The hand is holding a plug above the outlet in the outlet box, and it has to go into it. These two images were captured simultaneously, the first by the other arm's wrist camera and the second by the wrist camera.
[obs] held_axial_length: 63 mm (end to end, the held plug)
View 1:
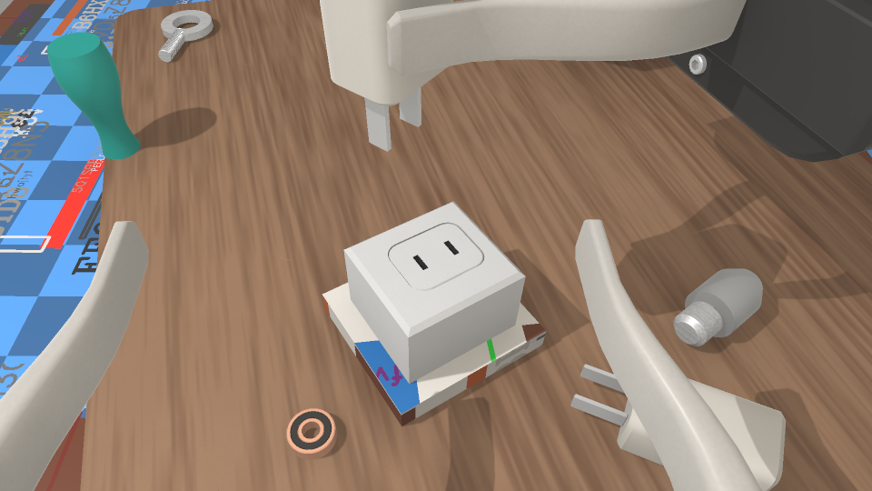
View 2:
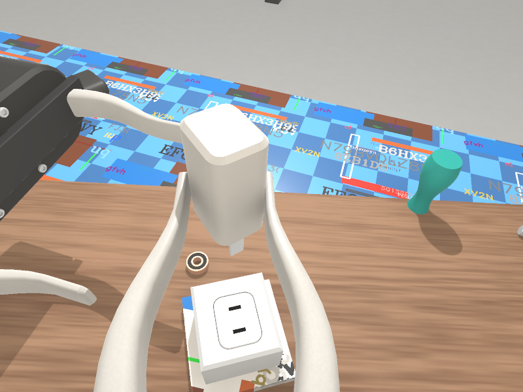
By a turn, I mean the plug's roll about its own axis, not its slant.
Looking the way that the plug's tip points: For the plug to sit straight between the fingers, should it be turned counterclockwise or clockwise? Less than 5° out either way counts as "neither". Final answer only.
Clockwise

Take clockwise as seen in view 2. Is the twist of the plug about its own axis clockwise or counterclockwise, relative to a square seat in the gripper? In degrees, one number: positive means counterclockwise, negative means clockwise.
+31.5

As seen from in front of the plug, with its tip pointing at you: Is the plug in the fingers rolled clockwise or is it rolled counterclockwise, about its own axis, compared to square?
Clockwise

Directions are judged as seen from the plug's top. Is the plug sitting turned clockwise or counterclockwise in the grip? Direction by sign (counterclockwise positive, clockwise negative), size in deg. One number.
+31.5
